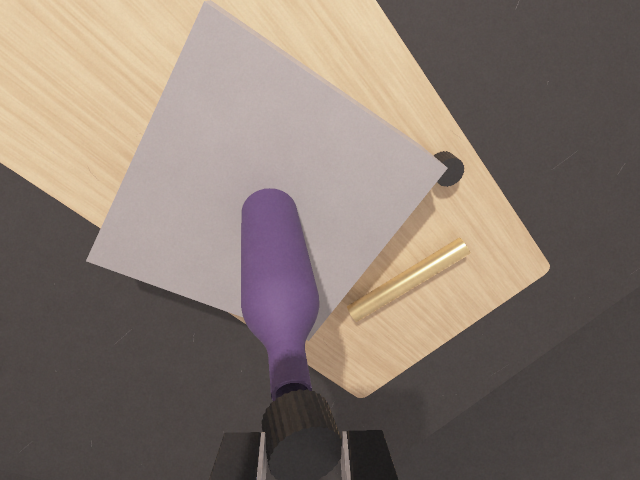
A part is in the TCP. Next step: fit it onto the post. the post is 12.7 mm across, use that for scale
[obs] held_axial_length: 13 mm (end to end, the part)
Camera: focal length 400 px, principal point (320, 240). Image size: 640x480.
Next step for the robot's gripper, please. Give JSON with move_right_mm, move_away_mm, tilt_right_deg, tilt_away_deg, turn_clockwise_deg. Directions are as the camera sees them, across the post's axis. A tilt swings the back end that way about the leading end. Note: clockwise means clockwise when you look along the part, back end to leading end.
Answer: {"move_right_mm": -0.4, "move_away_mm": 0.0, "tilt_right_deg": -7, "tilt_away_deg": 9, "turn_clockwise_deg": 0}
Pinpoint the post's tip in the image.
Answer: (291, 394)
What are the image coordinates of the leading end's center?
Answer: (296, 417)
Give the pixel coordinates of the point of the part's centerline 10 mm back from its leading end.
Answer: (304, 445)
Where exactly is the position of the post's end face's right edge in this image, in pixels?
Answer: (312, 390)
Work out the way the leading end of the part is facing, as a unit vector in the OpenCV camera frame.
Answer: [-0.27, -0.36, 0.89]
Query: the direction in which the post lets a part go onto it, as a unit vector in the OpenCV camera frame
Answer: [-0.16, -0.52, 0.84]
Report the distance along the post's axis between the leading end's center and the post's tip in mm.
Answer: 8.0 mm
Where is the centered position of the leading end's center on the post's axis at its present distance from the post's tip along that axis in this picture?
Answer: (294, 417)
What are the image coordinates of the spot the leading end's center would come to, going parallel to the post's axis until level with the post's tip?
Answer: (293, 394)
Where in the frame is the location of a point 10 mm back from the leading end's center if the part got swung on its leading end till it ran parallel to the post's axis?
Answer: (300, 450)
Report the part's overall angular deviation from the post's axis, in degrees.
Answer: 11
